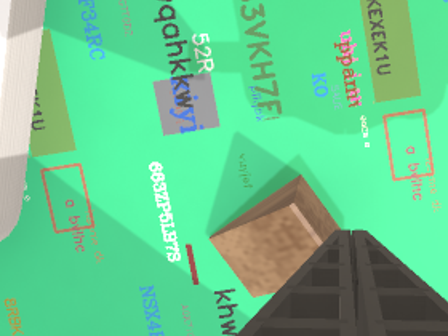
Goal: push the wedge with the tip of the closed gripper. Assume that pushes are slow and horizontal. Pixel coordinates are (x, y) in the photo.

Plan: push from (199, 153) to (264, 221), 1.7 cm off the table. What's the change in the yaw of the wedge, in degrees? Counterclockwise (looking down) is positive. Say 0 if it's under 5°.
0
